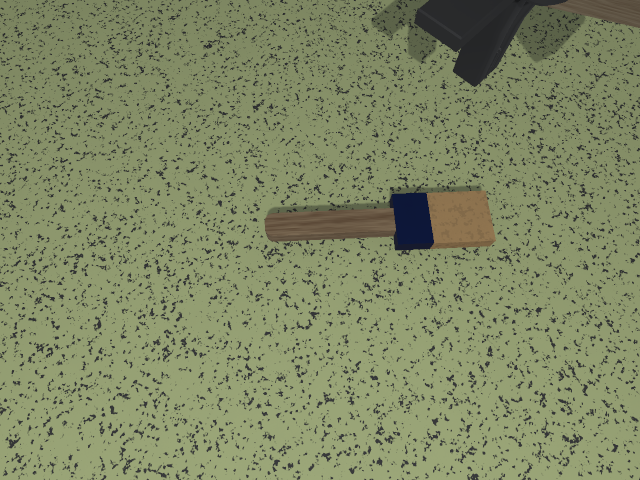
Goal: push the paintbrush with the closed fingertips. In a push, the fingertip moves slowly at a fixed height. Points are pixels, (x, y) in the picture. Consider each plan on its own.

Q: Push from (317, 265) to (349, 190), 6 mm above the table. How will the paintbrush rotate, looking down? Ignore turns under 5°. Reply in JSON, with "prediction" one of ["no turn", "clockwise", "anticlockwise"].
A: {"prediction": "clockwise"}

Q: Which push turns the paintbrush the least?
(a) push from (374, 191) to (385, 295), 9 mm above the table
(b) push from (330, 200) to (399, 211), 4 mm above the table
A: (b)

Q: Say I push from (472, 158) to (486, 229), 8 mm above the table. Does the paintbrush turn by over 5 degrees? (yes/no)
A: yes

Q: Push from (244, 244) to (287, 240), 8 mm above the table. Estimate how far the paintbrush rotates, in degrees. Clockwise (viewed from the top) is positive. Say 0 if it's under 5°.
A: 0

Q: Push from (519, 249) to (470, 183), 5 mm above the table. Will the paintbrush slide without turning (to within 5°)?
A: No.

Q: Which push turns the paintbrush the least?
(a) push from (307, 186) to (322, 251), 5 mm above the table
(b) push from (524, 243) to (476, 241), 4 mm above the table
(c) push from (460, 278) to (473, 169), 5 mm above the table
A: (b)
